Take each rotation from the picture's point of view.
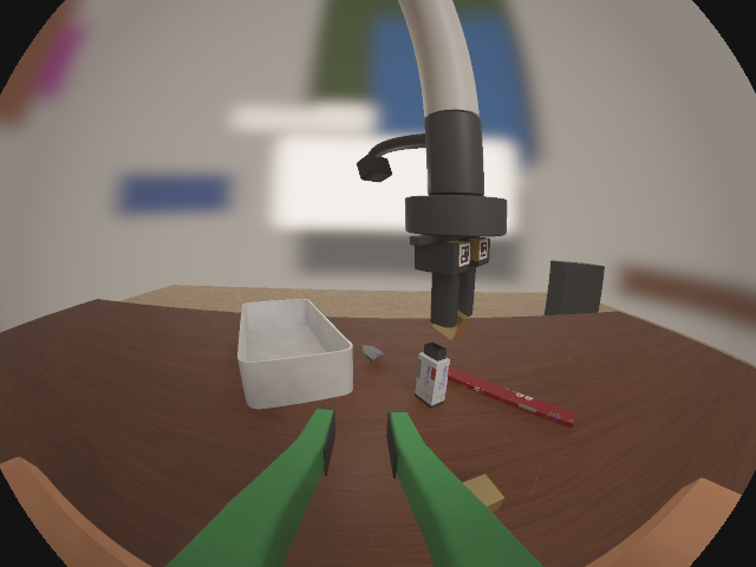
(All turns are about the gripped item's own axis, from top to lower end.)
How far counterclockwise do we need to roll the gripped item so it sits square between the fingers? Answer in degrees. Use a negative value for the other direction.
6

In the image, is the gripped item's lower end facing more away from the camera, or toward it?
Away
